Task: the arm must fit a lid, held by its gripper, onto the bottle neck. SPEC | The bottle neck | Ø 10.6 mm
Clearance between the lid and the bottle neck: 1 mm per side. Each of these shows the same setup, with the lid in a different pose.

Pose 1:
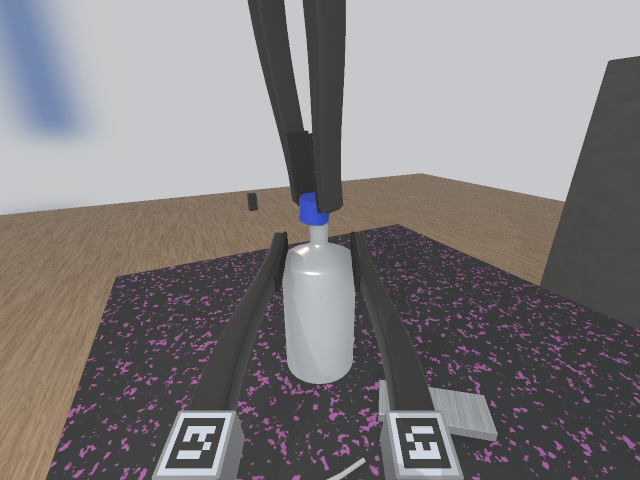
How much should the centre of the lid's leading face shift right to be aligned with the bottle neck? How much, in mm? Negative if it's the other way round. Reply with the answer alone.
2.7

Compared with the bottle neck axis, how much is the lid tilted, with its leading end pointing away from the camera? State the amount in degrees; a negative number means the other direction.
6.5

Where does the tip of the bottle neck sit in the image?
(318, 223)

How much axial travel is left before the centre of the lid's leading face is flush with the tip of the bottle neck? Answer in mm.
2.8 mm

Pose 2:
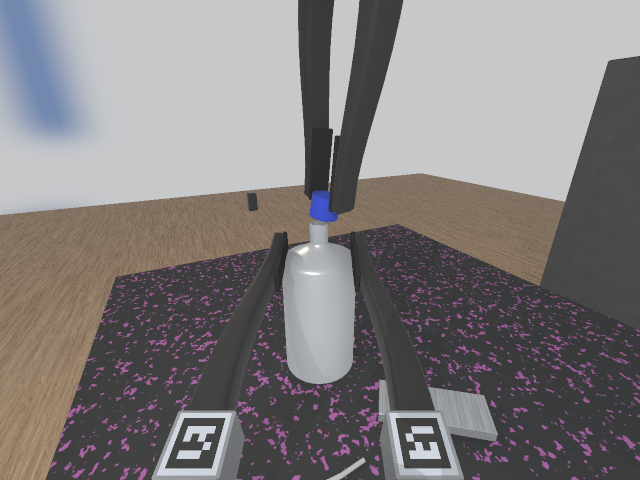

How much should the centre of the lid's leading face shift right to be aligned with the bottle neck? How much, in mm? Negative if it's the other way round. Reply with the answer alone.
-2.8

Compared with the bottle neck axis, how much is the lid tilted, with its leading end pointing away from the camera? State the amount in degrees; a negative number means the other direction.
4.1

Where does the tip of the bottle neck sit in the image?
(318, 223)

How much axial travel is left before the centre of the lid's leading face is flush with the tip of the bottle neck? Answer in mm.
3.3 mm

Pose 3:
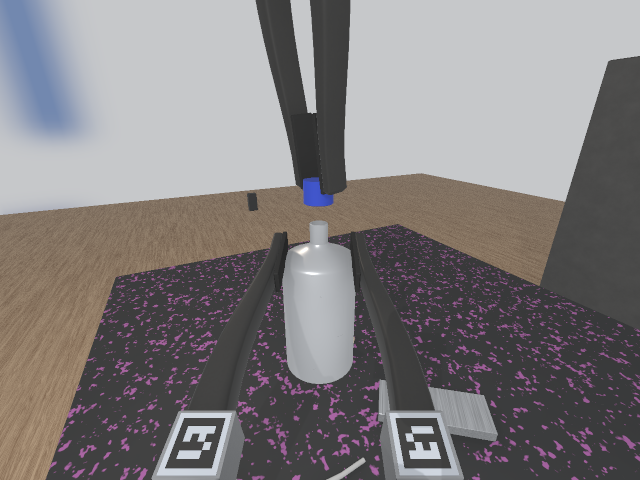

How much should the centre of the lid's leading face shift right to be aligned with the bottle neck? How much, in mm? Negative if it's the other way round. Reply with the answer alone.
0.0

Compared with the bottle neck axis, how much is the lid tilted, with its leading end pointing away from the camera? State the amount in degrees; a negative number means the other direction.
0.0

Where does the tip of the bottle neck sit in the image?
(318, 223)

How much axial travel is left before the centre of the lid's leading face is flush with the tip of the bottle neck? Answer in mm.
11.7 mm

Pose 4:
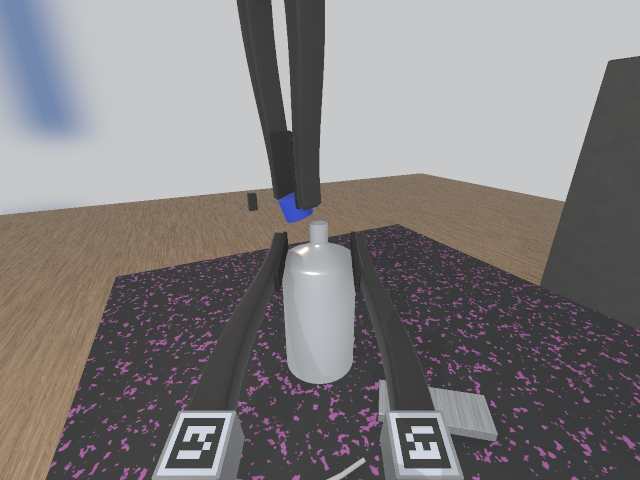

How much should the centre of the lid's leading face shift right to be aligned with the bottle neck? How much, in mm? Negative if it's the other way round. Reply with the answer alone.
10.7

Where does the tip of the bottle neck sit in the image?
(318, 223)

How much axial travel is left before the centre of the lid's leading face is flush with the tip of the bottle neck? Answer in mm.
2.9 mm

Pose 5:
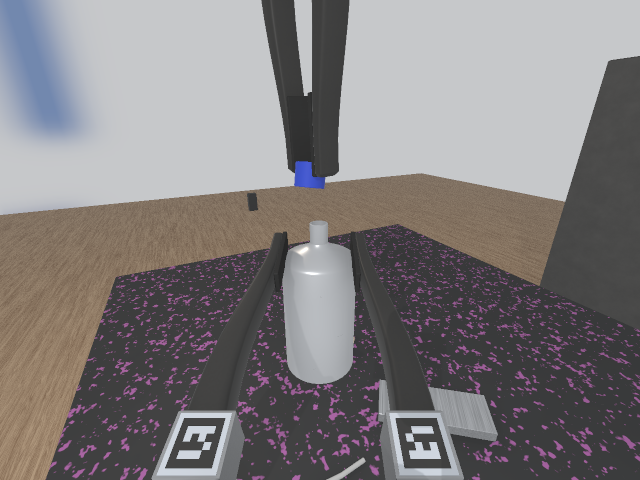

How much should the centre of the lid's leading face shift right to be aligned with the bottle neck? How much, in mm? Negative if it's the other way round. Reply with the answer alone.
5.0

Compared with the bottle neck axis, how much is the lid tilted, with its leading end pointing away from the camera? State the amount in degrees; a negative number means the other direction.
-9.4

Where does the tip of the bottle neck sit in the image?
(318, 223)

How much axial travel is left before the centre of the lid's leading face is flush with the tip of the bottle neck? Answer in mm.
20.6 mm

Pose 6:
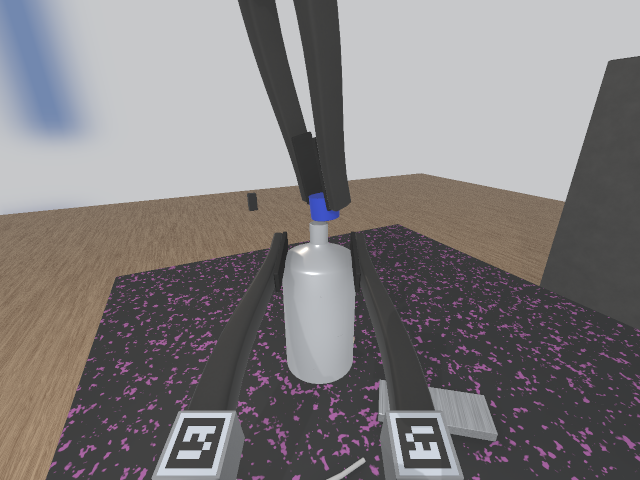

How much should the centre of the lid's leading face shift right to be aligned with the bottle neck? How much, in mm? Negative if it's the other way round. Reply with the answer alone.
-4.0

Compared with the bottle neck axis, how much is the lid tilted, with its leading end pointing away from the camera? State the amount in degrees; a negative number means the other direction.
0.1

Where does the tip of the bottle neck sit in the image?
(318, 223)

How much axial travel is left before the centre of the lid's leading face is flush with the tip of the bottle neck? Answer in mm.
2.3 mm

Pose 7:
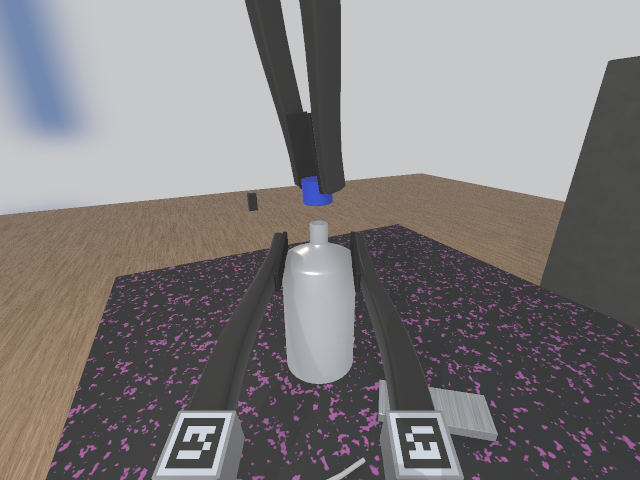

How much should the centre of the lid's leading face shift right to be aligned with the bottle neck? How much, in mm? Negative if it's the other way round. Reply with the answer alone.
0.3

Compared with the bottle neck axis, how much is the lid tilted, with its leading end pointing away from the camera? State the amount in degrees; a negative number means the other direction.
2.1

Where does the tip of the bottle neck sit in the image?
(318, 223)

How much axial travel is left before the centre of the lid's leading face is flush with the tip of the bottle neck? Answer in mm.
12.3 mm

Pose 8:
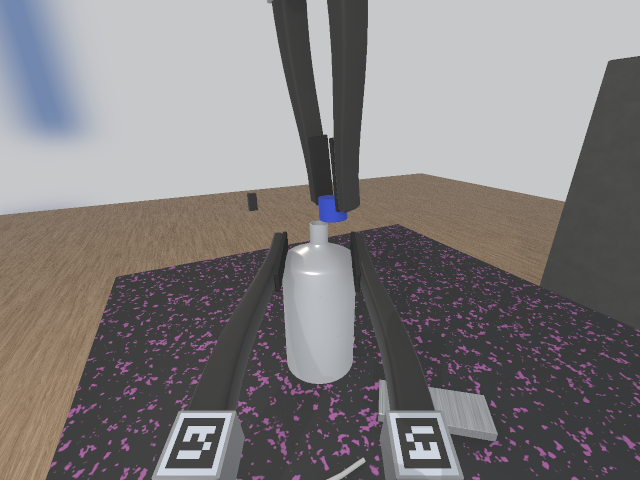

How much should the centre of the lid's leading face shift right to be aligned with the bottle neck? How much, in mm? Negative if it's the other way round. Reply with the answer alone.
-8.6

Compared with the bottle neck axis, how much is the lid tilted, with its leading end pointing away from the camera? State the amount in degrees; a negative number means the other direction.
-2.5

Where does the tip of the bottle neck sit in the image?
(318, 223)

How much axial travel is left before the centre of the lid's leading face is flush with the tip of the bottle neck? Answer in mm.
0.6 mm
